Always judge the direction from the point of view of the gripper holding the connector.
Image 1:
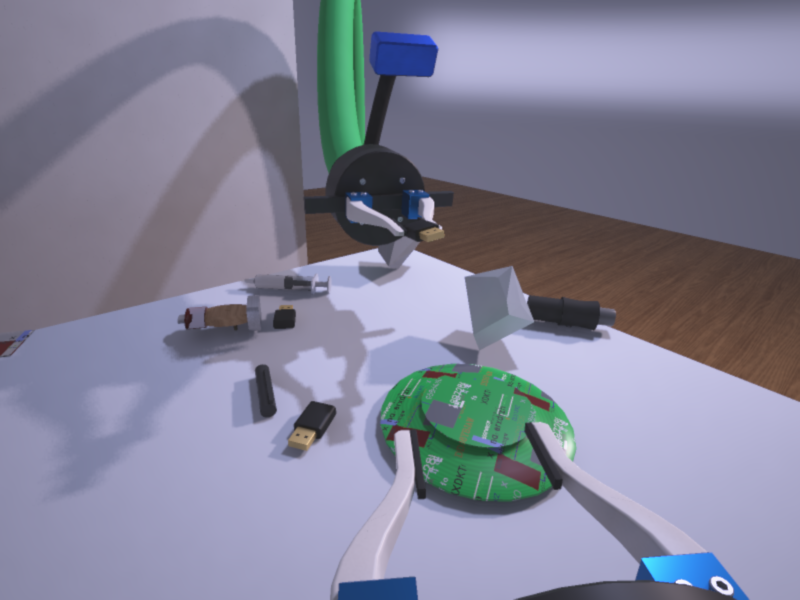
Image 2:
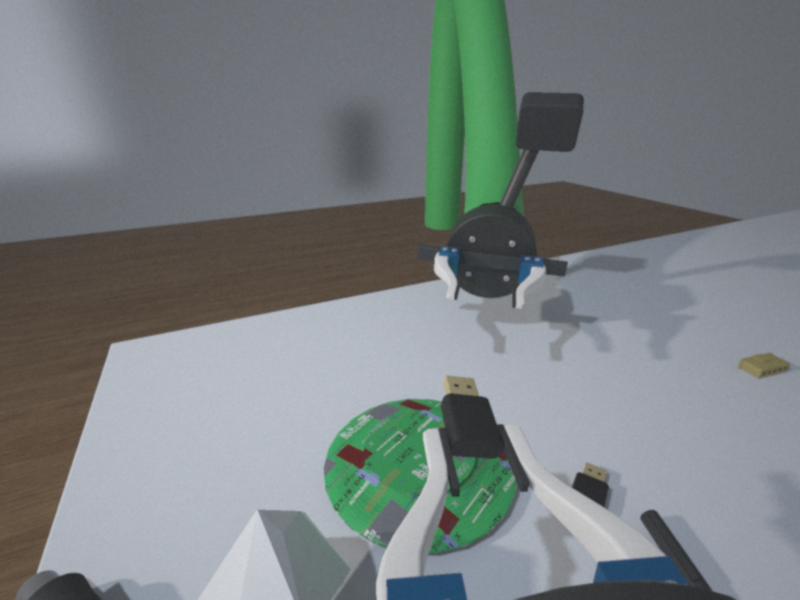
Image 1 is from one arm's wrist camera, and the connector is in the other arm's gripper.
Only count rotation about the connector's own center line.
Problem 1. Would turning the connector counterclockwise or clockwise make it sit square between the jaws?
Counterclockwise

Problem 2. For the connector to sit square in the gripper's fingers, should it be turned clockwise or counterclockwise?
Counterclockwise
